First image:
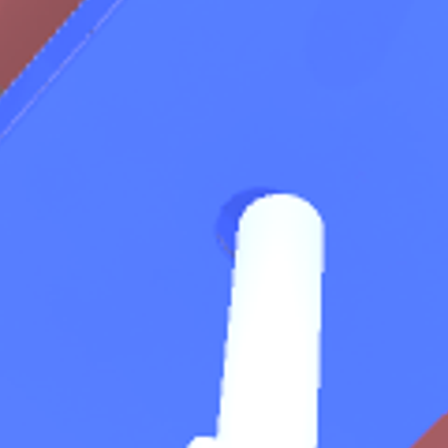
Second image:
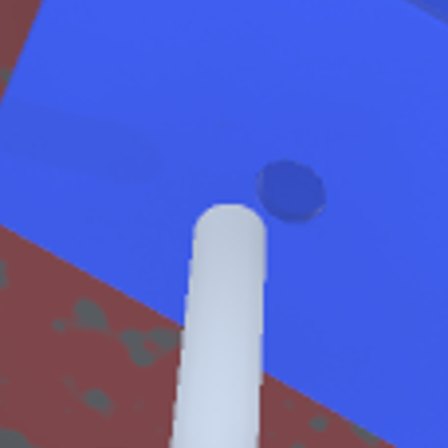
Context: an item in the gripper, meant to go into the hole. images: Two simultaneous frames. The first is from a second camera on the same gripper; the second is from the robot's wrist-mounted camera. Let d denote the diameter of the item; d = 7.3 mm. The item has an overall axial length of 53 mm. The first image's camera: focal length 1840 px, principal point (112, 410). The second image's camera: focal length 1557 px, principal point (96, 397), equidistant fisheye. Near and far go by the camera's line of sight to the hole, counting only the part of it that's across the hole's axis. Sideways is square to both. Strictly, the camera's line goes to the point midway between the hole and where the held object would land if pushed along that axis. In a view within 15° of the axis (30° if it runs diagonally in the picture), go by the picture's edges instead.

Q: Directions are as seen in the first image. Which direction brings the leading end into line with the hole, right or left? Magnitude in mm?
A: Left, 1.9 mm

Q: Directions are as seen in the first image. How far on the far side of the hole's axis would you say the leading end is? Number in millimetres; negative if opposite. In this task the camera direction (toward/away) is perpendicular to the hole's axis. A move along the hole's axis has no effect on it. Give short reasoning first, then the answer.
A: The first image: leading end at (280, 231), hole at (258, 229)
The second image: leading end at (230, 234), hole at (289, 193)
Let g be the gap along the axis, d the offset away from the first image's camera, and s the offset to the right in the first image
s ≈ 1.9 mm
In the first image it looks 0.4 mm out along the axis: 0.32 g + 0.95 d - 0.02 s = 0.4
In the second image it looks 6.5 mm out along the axis: 0.53 g - 0.63 d - 0.56 s = 6.5
Solving: g = 10.6 mm, d = -3.1 mm
Answer: -3.1

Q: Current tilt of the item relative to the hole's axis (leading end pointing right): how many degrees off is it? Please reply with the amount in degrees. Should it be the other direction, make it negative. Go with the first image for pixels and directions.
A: 6

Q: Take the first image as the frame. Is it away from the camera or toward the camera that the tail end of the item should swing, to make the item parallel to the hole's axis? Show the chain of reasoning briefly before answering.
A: If it were straight, the item would be seen about 19° from end-on
It's seen about 32° from end-on
Its tail end leans 32 - 19 = 13° away from the camera, so its leading end points toward the camera
Answer: Toward
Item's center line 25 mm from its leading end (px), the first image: (268, 406)
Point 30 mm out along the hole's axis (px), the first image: (274, 353)
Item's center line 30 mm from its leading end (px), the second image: (216, 416)
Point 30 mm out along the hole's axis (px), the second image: (208, 348)
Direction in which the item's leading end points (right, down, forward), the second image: [0.11, -0.61, 0.79]
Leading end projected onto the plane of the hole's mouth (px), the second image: (257, 186)
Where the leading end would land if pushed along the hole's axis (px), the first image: (274, 194)
